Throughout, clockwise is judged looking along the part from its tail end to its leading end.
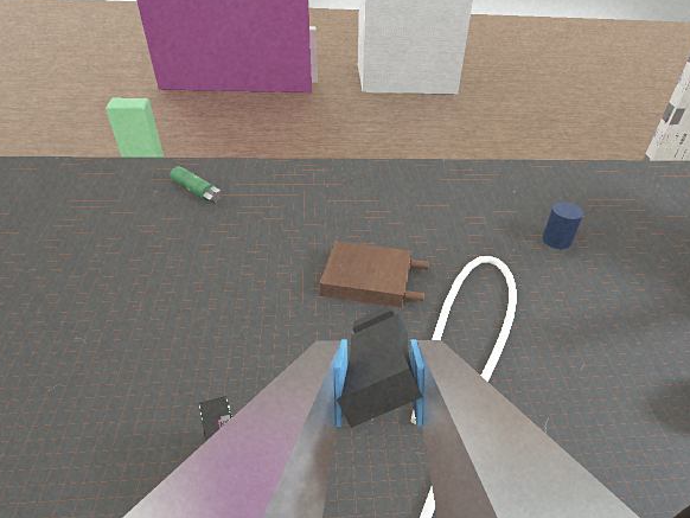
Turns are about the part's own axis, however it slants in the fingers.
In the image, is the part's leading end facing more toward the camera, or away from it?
away
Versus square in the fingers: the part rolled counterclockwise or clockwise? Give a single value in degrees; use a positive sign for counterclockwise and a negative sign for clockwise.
+25
